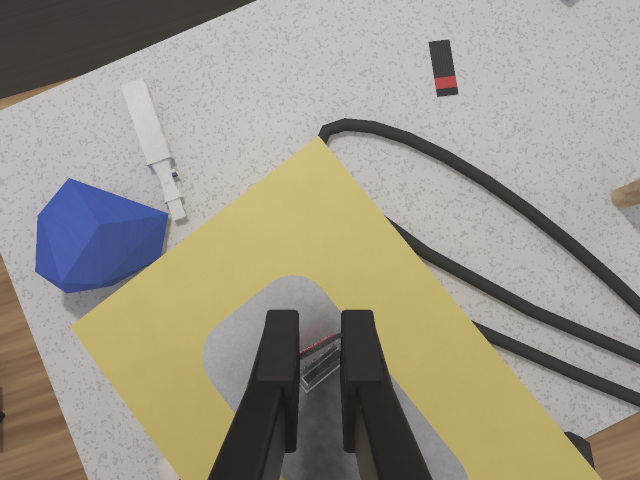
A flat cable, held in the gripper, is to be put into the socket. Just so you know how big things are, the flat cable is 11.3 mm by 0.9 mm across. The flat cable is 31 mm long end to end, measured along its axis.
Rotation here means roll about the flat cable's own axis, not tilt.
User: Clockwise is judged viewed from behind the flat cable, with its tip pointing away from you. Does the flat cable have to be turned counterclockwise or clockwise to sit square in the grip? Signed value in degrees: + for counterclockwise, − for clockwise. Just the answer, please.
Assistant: -29
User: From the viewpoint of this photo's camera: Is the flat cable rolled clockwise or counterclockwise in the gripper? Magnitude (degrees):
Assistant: 29° counterclockwise
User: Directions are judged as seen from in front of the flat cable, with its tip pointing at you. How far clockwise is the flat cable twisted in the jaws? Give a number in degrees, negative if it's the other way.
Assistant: 29
